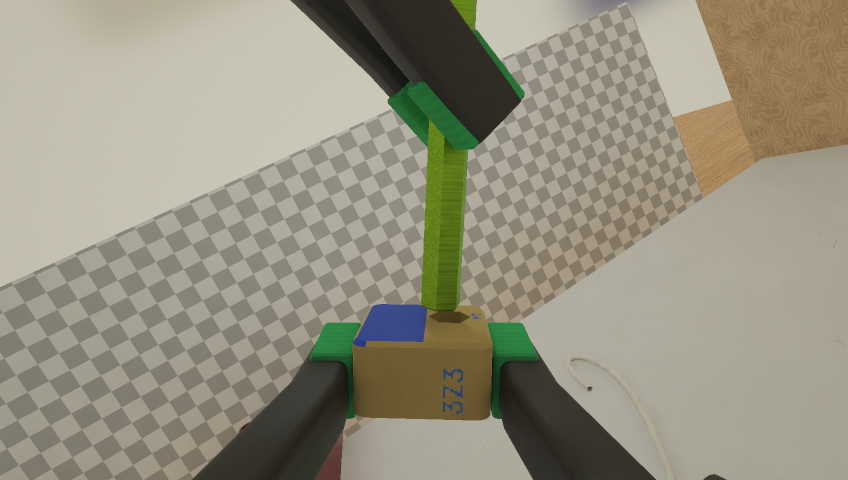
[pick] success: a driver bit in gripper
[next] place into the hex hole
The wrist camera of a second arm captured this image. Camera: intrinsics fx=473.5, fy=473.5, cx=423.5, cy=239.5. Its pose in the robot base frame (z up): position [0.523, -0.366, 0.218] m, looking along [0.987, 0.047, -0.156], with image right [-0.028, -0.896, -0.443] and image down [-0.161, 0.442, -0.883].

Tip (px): [440, 306]
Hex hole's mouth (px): [449, 316]
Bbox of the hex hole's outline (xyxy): [430, 311, 469, 322]
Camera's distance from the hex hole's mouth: 11.1 cm
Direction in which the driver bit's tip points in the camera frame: [-0.04, 0.99, 0.16]
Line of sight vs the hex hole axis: 72°
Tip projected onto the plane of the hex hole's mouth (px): [440, 319]
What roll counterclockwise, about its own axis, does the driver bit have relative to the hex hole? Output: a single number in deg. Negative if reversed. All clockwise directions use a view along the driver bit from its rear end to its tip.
+18
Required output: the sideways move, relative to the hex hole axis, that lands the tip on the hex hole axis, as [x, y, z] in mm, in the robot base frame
[1.9, -2.1, -1.0]
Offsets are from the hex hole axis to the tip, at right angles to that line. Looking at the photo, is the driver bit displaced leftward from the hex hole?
Yes
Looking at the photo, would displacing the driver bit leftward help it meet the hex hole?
No
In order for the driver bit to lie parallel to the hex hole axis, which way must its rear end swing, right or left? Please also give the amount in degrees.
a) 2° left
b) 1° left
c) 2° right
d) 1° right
a
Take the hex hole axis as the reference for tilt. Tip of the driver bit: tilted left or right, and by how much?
Left by 2°
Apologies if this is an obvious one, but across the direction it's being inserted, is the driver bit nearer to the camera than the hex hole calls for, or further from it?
nearer
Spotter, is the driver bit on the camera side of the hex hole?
Yes
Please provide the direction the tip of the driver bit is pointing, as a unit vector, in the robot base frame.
[0.00, 0.48, -0.88]
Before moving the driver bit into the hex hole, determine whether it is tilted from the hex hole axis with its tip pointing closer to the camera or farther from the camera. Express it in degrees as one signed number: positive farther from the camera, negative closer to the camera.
0
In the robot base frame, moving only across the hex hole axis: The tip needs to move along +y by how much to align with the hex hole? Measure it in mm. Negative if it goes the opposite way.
-2.1
